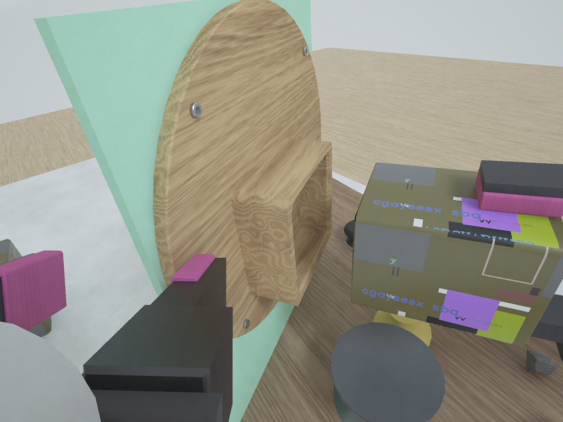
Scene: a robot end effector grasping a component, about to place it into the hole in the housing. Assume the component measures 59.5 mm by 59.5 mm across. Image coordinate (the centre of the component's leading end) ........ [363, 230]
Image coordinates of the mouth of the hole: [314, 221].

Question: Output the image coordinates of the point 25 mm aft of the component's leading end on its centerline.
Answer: [411, 238]
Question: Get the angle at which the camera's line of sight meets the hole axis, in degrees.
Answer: 75
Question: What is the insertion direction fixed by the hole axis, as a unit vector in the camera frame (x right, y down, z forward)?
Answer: [-0.92, -0.16, 0.37]
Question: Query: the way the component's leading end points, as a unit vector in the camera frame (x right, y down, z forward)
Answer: [-0.92, -0.15, 0.37]
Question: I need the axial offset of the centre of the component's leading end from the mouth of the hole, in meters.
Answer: 0.0287
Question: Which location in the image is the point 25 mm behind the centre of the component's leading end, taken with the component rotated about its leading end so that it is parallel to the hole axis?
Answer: [411, 239]
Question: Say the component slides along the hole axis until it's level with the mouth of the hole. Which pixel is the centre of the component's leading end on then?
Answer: [314, 222]
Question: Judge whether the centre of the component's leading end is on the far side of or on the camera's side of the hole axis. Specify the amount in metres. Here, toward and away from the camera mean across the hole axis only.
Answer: Hard to tell from this view: probably between 0.0060 m to the camera's side and 0.0040 m to the far side. I'd look again from closer, or from another side.
